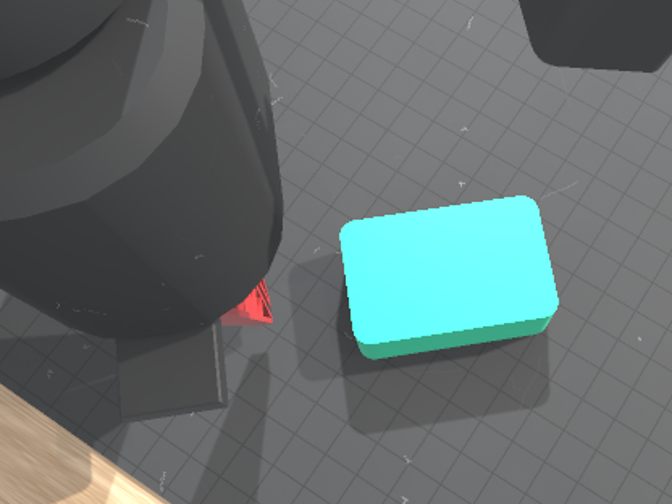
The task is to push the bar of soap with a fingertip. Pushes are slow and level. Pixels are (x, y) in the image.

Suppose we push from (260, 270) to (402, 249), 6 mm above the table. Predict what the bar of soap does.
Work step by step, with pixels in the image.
In the image, it goes mostly right.
The center of mass is at (446, 278). Projected to the push's height, it's at (446, 283).
The push's line passes above the center of mass.
Pushing right, above the center of mass, turns it clockwise.
Answer: It slides, and turns clockwise by about 10° (seen from above).
